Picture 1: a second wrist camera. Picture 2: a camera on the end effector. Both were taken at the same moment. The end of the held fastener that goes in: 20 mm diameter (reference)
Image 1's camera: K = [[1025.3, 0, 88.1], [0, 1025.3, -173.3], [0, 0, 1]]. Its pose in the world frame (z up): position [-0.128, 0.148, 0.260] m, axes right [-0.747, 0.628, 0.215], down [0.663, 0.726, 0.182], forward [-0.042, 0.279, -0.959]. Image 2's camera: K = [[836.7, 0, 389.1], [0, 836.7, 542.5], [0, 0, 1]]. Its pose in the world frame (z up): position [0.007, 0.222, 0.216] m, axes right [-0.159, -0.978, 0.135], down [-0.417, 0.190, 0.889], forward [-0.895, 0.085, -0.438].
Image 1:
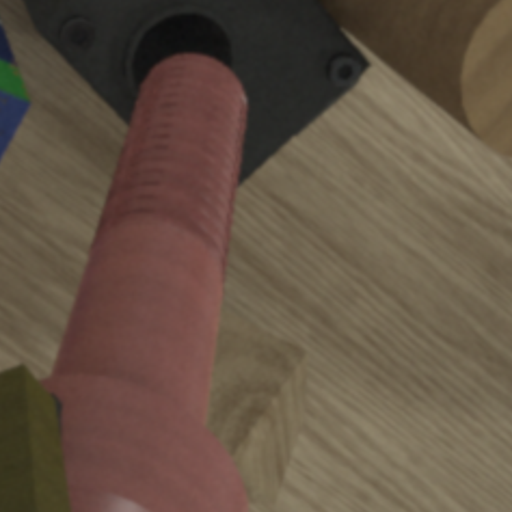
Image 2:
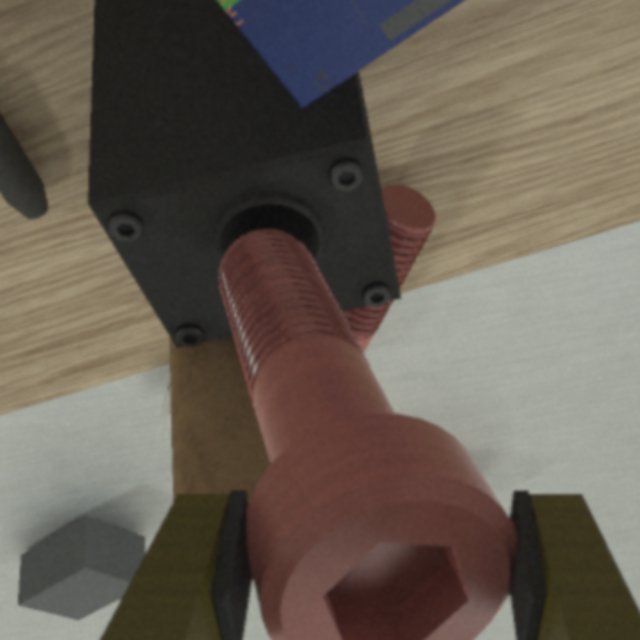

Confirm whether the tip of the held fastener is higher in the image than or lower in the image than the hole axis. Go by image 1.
lower
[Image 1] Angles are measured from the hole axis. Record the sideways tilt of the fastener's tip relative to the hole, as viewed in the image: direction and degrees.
Right, 25°
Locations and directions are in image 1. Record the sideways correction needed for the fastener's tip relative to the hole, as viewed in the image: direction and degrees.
Left, 25°
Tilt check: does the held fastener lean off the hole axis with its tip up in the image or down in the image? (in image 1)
up
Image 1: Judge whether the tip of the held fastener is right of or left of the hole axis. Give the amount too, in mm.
left, 1.4 mm
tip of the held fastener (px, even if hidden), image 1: (193, 99)
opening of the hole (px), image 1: (182, 62)
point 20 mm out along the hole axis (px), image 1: (216, 108)
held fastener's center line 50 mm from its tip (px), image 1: (152, 283)
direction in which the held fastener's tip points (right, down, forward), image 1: [0.21, -0.26, 0.94]
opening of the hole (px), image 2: (270, 243)
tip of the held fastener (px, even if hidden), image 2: (266, 276)
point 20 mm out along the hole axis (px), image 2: (277, 316)
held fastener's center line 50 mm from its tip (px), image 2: (315, 394)
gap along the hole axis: 11.4 mm
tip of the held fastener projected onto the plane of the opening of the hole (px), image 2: (263, 235)
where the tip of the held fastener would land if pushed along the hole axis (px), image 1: (175, 74)
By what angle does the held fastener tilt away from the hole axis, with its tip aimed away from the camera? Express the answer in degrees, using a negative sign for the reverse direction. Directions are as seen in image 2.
+24
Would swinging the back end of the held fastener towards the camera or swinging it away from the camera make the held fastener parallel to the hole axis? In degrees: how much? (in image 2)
away, 24°
